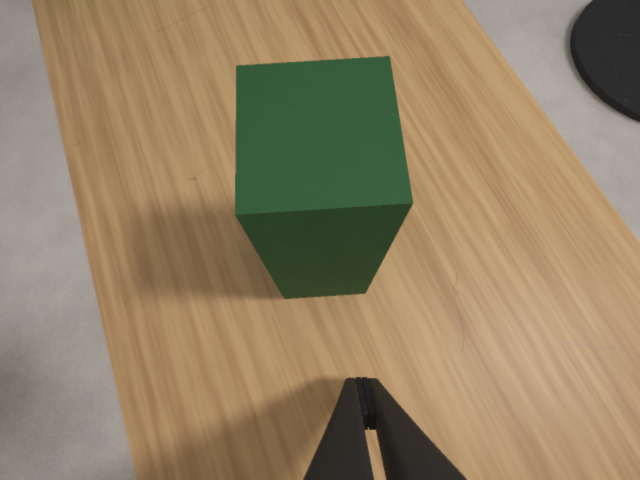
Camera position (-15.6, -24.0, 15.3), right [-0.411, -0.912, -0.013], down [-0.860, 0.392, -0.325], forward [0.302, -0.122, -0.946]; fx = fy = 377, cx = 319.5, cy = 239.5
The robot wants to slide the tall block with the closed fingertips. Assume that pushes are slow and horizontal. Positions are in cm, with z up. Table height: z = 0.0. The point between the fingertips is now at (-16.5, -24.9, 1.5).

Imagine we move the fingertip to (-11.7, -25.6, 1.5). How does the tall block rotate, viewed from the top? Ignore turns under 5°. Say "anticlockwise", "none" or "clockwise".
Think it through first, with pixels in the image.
The push goes from (361, 383) to (322, 252).
In the image, it goes mostly up.
The center of mass is at (320, 214). Projected to the push's height, it's at (321, 244).
The push's line passes through the center of mass.
Pushing up, through the center of mass, slides it with almost no turn.
Answer: none
